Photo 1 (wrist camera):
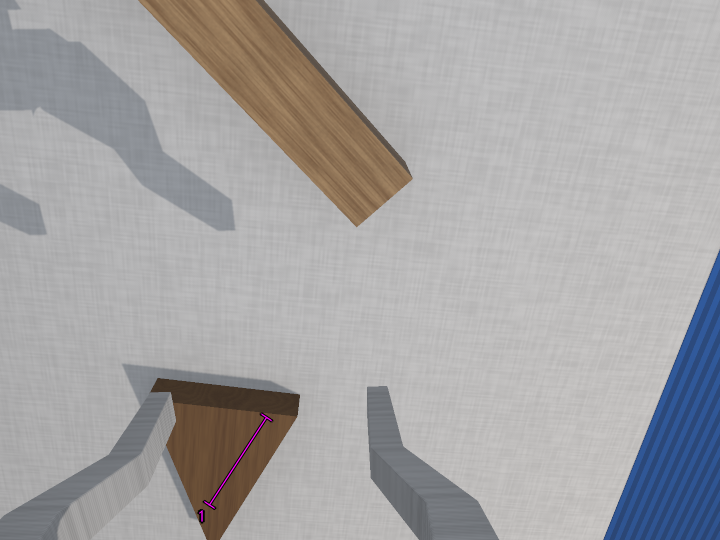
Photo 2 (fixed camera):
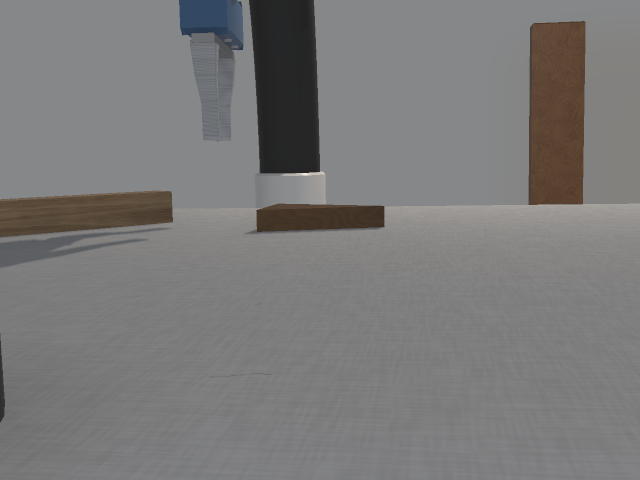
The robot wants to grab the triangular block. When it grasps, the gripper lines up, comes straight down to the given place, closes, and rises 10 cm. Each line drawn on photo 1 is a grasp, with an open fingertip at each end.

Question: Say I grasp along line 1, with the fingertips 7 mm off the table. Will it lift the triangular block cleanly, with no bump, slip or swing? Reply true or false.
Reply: false
